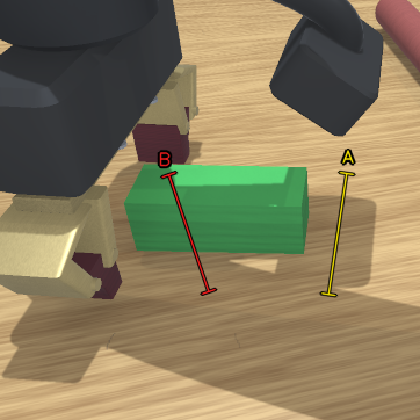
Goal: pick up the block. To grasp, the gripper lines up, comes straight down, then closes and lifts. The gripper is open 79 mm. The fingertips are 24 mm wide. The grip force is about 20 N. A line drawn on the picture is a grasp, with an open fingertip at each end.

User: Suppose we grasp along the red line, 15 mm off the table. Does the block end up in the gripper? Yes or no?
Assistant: Yes
